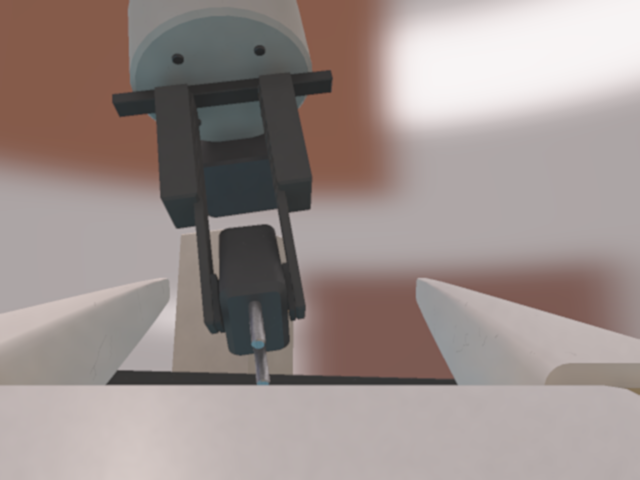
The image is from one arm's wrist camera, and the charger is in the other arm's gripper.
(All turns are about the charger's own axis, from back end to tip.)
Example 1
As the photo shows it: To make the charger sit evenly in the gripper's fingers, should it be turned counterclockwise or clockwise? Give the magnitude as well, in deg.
3° counterclockwise
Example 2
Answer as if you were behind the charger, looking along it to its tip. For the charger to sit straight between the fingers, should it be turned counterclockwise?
no
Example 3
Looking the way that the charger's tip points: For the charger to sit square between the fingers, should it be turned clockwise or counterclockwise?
clockwise
